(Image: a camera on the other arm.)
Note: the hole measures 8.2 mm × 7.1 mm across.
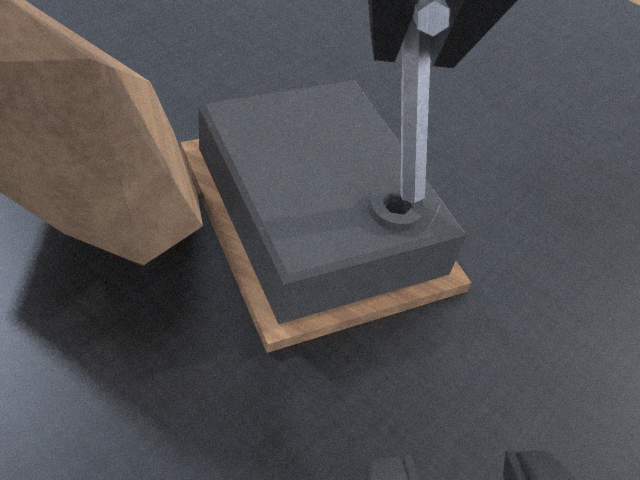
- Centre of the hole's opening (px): [397, 203]
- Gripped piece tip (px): [412, 196]
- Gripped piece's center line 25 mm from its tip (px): [414, 119]
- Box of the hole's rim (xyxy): [384, 194, 410, 213]
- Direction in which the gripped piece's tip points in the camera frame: [0.06, 0.78, 0.63]
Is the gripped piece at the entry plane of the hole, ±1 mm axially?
Yes
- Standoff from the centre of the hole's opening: 0.9 mm
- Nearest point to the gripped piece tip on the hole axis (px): [398, 201]
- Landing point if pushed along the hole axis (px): [411, 198]
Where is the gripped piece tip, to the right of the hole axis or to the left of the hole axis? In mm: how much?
3.5 mm right
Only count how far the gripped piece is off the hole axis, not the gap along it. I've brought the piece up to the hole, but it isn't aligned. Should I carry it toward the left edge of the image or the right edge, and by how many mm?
The left edge, 3.5 mm
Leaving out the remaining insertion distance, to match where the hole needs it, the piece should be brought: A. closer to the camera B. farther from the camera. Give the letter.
A
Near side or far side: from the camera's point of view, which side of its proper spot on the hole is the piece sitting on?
Far side
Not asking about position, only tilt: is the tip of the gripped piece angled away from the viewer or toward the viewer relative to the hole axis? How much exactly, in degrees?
6° toward
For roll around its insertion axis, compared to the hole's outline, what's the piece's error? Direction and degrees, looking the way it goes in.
Clockwise 22°
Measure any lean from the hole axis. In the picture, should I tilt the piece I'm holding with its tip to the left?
Yes
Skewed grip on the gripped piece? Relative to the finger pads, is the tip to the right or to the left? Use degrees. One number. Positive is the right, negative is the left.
11
